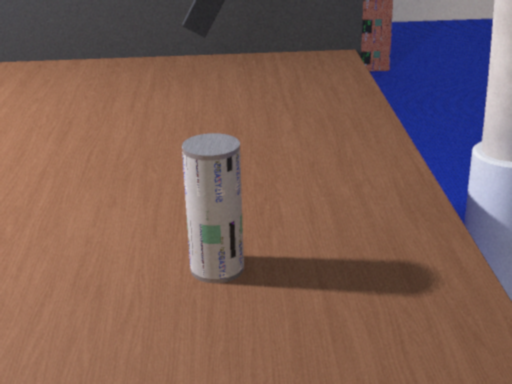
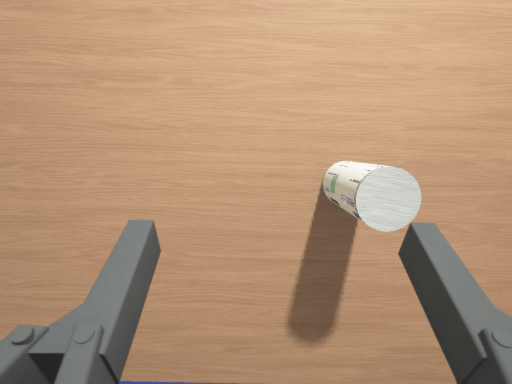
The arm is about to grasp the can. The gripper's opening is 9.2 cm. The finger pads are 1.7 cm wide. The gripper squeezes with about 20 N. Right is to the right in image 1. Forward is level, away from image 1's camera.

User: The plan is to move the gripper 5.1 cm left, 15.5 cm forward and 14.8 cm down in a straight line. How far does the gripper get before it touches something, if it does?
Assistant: All the way
